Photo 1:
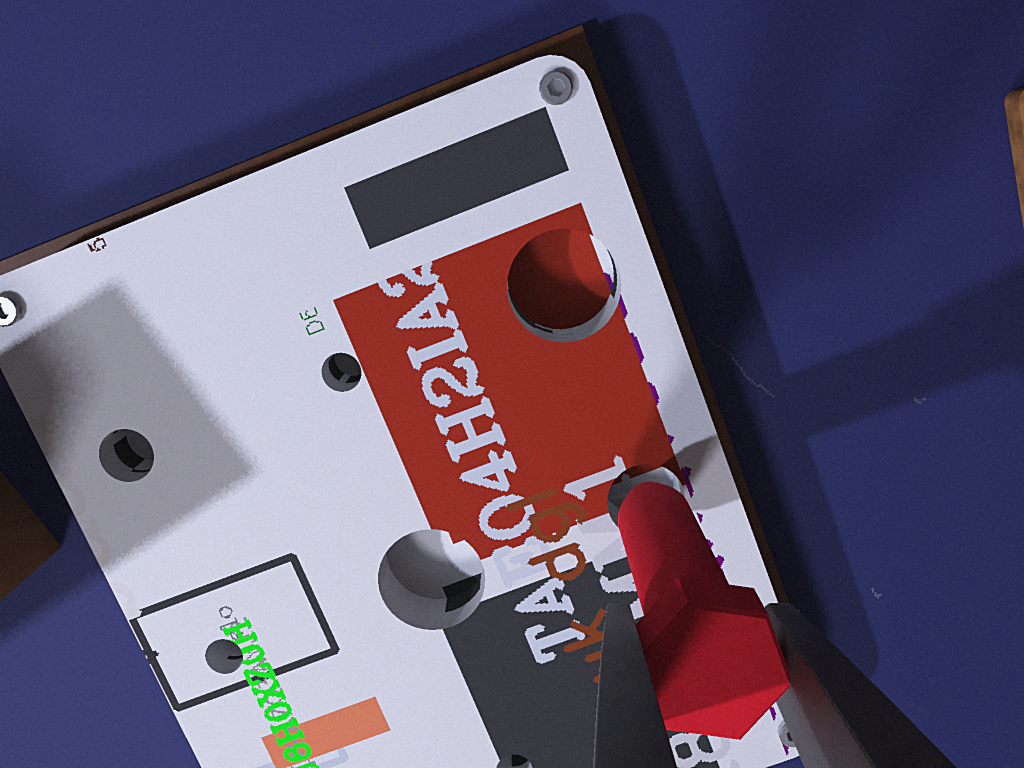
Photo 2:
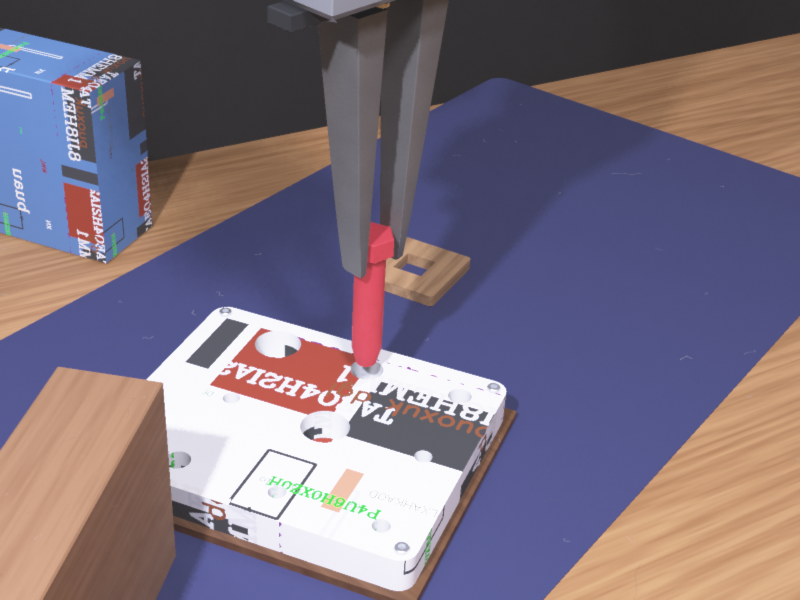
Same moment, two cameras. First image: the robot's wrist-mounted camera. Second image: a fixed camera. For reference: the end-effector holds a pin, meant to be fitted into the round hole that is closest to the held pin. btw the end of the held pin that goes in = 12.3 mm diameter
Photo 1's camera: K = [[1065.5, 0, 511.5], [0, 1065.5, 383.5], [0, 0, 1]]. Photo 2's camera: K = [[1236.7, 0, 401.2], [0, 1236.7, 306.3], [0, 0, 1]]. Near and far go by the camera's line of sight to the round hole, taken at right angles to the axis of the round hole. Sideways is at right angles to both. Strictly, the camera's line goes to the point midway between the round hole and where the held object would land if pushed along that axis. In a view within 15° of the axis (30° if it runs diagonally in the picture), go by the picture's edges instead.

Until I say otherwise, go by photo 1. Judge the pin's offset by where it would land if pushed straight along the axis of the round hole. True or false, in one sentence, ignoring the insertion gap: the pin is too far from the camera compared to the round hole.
False, it is not too far from the camera.
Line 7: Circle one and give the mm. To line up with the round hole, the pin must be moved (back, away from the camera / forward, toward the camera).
Back, away from the camera, 0.7 mm
